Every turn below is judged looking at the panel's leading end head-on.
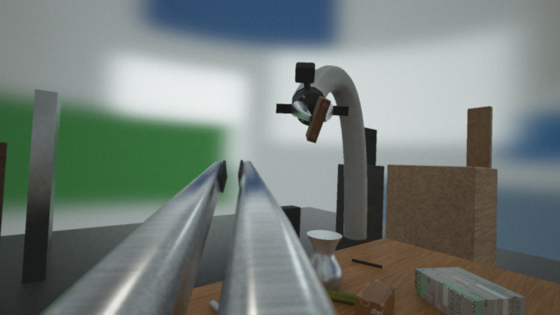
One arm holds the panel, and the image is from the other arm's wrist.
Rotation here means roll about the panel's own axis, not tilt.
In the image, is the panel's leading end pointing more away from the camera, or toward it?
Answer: Toward
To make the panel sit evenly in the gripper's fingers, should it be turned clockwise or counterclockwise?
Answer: Counterclockwise
